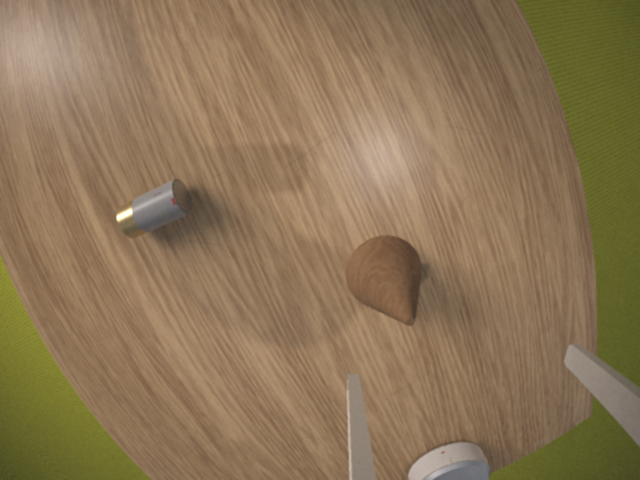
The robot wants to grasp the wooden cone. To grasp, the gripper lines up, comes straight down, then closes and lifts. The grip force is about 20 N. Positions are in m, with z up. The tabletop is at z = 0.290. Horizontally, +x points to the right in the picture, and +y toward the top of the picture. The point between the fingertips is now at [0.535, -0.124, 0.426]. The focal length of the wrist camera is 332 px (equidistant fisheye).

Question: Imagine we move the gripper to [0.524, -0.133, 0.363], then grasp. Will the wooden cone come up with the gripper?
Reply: Yes.

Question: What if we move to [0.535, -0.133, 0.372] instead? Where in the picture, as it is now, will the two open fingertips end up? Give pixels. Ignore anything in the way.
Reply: [346, 329] and [501, 317]

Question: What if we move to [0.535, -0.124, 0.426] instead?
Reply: [360, 382] and [567, 352]
